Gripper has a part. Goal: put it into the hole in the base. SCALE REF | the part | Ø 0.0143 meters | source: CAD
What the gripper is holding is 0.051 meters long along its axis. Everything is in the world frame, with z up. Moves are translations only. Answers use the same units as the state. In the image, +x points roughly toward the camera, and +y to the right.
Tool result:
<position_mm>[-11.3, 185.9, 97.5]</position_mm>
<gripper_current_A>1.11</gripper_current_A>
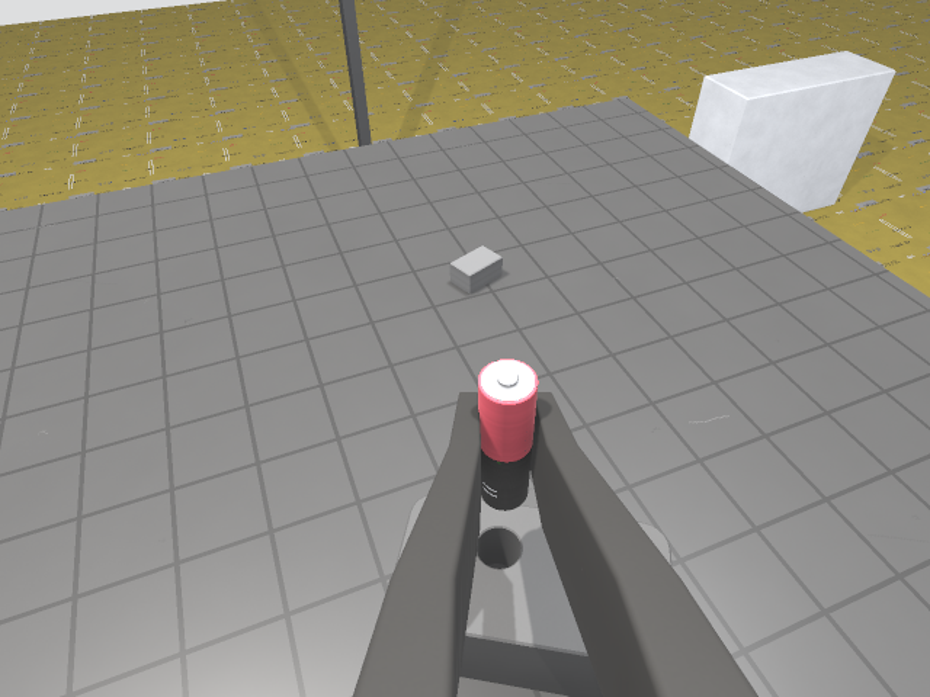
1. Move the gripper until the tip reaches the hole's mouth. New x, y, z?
[-12.0, 185.3, 62.0]
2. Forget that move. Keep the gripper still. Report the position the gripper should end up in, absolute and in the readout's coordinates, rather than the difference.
[-11.3, 185.9, 97.5]
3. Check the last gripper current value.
1.11 A
